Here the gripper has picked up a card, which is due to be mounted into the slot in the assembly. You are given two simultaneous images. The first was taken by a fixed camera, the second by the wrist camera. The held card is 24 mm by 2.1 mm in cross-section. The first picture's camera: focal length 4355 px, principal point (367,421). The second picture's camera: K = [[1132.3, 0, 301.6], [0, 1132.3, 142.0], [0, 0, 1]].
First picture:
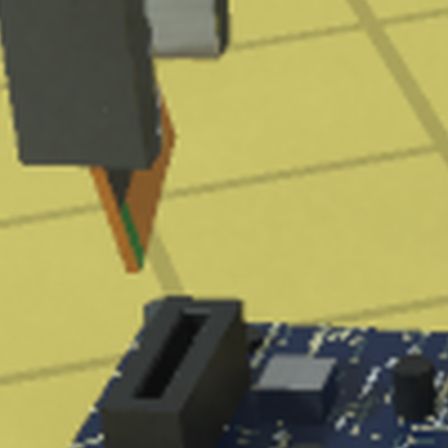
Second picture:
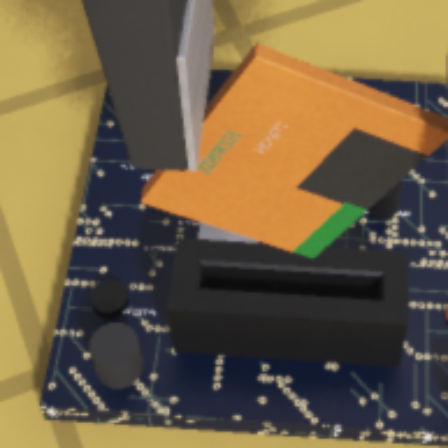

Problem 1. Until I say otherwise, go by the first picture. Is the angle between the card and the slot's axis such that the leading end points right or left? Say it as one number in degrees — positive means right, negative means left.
8
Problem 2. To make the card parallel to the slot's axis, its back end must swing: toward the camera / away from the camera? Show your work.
If it were straight, the card would be seen about 64° from end-on
It's seen about 39° from end-on
Its back end leans 64 - 39 = 25° toward the camera, so its leading end points away from the camera
=> away
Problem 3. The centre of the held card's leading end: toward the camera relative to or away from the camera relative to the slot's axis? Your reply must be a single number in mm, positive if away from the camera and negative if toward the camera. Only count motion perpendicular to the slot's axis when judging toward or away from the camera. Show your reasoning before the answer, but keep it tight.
The first picture: leading end at (152,205), slot at (172,352)
The second picture: leading end at (229,224), slot at (290,280)
Let g be the gap along the axis, d the offset away from the first picture's camera, and s the offset to the right in the first picture
s ≈ -0.6 mm
In the first picture it looks 21.0 mm out along the axis: 0.88 g + 0.47 d = 21.0
In the second picture it looks -7.8 mm across the axis (right is positive): -0.96 d - 0.28 s = -7.8
Solving: g = 19.4 mm, d = 8.3 mm
=> 8.3
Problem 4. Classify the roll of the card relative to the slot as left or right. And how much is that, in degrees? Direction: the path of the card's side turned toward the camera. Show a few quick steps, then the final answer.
Across its leading end, its midline runs from (144,204) to (159,205)
Matched to the slot, that would run from (144,204) to (159,205)
So it's rolled about 0°
=> 0 deg
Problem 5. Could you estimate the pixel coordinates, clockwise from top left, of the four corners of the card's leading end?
(162,136), (176,137), (141,274), (127,274)
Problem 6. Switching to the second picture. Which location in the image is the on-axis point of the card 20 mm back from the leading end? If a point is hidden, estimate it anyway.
(304,145)
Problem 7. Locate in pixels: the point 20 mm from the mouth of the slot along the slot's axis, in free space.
(292,204)
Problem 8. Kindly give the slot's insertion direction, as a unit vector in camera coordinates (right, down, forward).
[-0.02, 0.58, 0.81]
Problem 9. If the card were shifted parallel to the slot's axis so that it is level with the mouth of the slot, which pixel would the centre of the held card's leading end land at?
(233,297)
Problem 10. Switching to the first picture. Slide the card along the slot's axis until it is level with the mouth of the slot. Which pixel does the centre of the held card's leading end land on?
(165,325)
